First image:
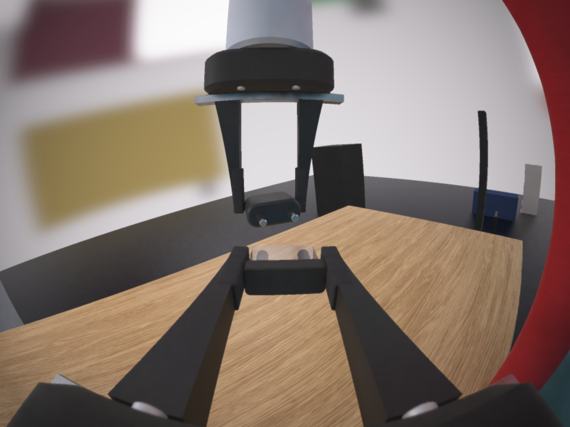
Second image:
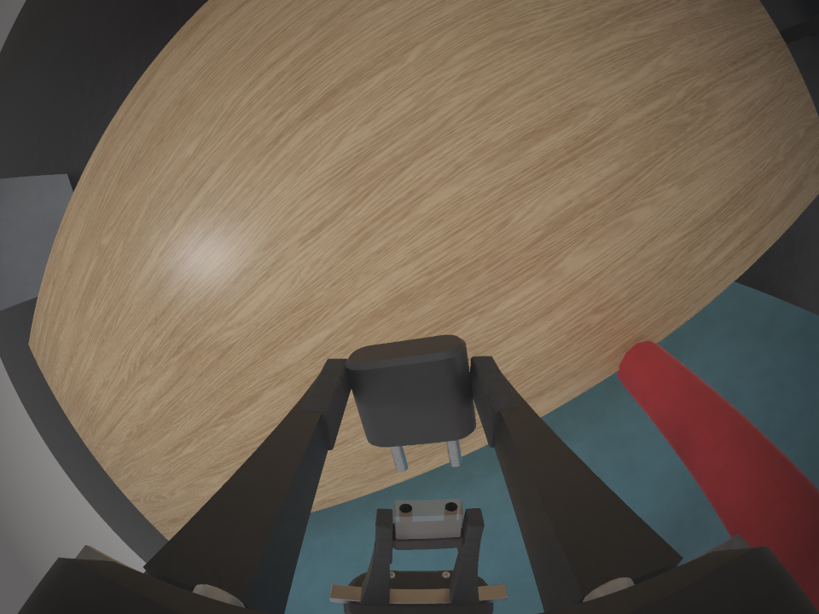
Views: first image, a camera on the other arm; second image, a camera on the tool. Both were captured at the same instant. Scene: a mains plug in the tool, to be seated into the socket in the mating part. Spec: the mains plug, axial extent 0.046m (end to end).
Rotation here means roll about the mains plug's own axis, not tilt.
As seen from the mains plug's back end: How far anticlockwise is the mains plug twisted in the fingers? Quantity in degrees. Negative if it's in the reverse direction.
-6
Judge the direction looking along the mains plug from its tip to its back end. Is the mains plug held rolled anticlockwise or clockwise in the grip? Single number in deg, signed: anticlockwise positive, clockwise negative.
6
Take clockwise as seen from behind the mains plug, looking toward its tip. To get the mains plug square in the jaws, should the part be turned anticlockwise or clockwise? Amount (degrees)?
anticlockwise, 6°
